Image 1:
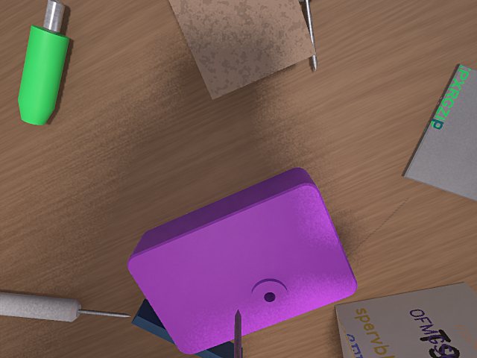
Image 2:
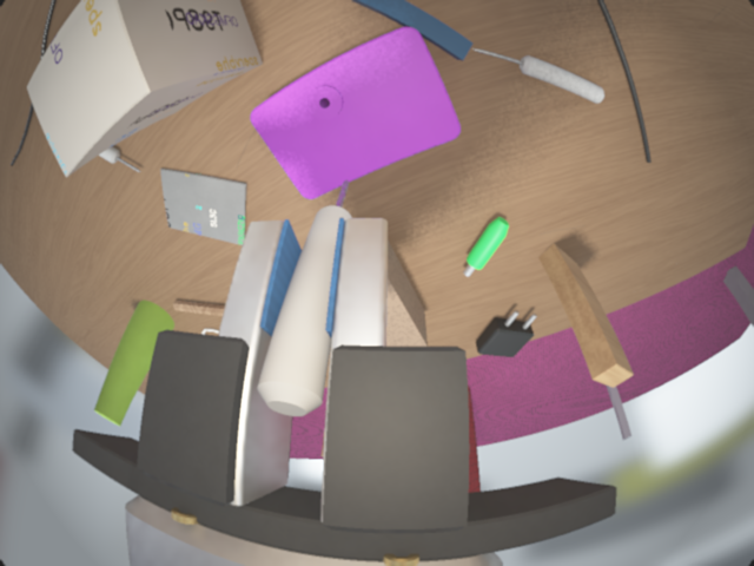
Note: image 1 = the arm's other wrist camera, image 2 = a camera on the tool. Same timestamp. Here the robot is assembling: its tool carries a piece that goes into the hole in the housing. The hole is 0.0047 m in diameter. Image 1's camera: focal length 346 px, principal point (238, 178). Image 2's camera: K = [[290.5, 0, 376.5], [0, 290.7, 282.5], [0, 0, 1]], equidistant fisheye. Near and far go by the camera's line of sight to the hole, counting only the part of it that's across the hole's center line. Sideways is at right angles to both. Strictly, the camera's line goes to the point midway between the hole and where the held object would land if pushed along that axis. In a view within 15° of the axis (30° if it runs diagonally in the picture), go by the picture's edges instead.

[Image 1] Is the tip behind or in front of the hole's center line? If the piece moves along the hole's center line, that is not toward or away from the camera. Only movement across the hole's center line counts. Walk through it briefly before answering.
Image 1: tip at (238, 309), hole at (269, 297)
Image 2: tip at (347, 179), hole at (324, 103)
Let g be the gap along the axis, d the offset away from image 1's camera, and s the offset to the right in image 1
s ≈ -10.9 mm
In image 1 it looks 2.5 mm out along the axis: 0.6 g + 0.8 d + 0.05 s = 2.5
In image 2 it looks 24.6 mm across the axis (down is positive): -0.88 d - 0.48 s = 24.6
Solving: g = 34.4 mm, d = -22.0 mm
Answer: In front
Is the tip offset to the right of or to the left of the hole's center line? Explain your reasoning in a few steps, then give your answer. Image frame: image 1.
Tip at (238, 309), hole at (269, 297)
Gap along the axis ≈ 34.7 mm
Pushed straight in, it lands at (238, 250)
Its miss has a component of 27.7 px to the left
Scale that way ≈ 2.55 px/mm
Offset = 27.7 / 2.55 = 10.9 mm
Answer: Left
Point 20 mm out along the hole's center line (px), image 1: (274, 333)
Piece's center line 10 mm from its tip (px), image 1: (237, 335)
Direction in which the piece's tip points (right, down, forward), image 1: [0.00, -0.30, 0.95]
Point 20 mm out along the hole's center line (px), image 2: (313, 111)
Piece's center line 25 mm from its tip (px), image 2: (334, 218)
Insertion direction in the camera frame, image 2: [0.04, -0.70, 0.72]
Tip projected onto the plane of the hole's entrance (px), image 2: (357, 148)
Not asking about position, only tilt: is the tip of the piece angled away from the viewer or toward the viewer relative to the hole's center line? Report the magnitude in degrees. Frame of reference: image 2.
0°
